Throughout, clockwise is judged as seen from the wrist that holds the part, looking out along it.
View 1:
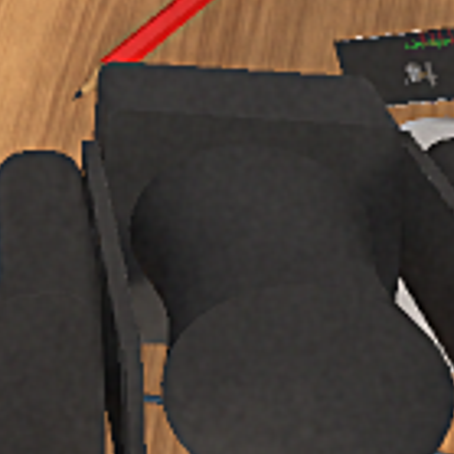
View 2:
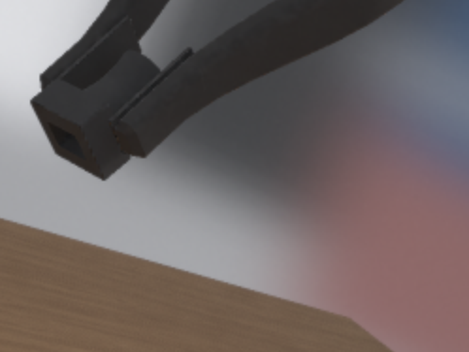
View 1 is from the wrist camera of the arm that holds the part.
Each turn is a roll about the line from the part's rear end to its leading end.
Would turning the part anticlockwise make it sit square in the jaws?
Yes
